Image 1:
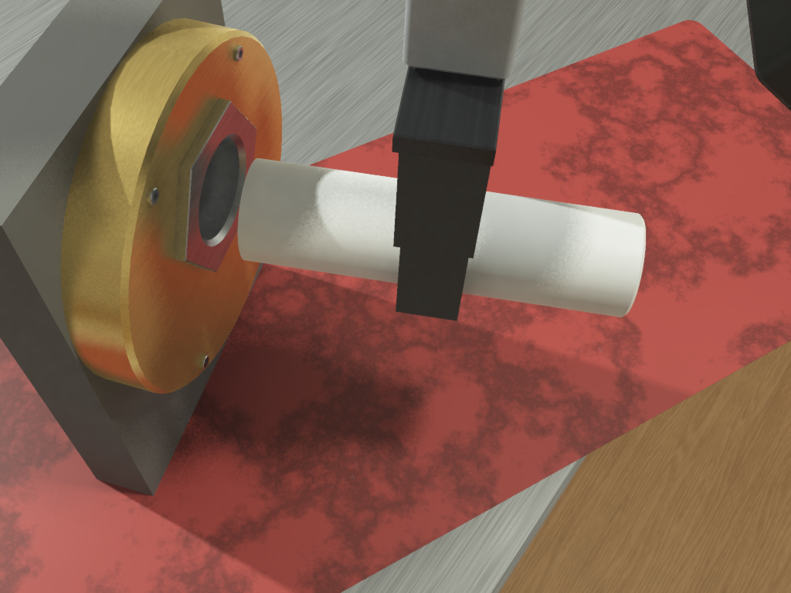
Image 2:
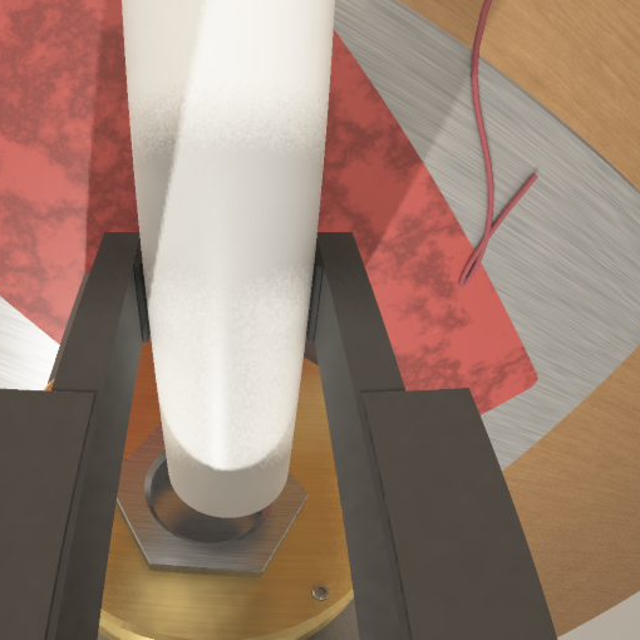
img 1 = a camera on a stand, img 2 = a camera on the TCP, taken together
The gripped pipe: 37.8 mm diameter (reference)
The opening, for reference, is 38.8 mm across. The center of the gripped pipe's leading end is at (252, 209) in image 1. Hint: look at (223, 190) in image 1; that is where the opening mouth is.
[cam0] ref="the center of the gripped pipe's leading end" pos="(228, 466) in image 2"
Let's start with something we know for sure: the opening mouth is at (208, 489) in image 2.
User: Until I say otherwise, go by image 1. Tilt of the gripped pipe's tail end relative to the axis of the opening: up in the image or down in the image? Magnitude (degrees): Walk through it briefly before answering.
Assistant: Tip at (252, 209)
50 mm back along its center line: (386, 229)
If it were straight, that would be at (382, 242)
The difference has a component of 13.2 px up in the image
At about 2.76 px/mm, that's 13.2 / 2.76 = 4.8 mm
Its tail end leans asin(4.8 / 50) = 6° that way, so its tip points down in the image
So: 6° up

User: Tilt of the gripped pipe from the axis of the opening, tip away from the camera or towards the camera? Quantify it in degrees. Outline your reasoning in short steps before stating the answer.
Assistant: If it were straight, the gripped pipe would be seen about 72° from end-on
It's seen about 76° from end-on
Its tail end leans 76 - 72 = 4° away from the camera, so its tip points towards the camera
So: 4° towards

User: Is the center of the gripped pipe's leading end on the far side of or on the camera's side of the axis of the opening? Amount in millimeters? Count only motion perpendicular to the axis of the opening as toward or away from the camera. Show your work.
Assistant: Image 1: tip at (252, 209), opening at (223, 190)
Image 2: tip at (228, 466), opening at (208, 489)
Let g be the gap along the axis, d the offset away from image 1's camera, and s the offset downward in image 1
s ≈ 4.2 mm
In image 1 it looks 11.5 mm out along the axis: 0.94 g + 0.35 d = 11.5
In image 2 it looks 4.7 mm across the axis (right is positive): -0.7 d + 0.71 s = 4.7
Solving: g = 13.1 mm, d = -2.5 mm
So: 2.5 mm to the camera's side
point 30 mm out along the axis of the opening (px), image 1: (299, 209)
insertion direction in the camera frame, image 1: [-0.96, -0.25, 0.13]
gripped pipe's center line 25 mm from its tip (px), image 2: (228, 416)
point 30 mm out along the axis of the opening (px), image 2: (219, 435)
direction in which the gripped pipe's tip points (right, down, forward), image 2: [0.00, 0.81, 0.58]
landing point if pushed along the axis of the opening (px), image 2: (223, 488)
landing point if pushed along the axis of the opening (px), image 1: (218, 201)

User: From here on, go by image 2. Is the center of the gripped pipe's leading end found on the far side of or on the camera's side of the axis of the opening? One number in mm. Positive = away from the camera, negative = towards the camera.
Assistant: 1.3

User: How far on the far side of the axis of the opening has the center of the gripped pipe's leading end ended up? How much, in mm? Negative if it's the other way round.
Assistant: 1.3
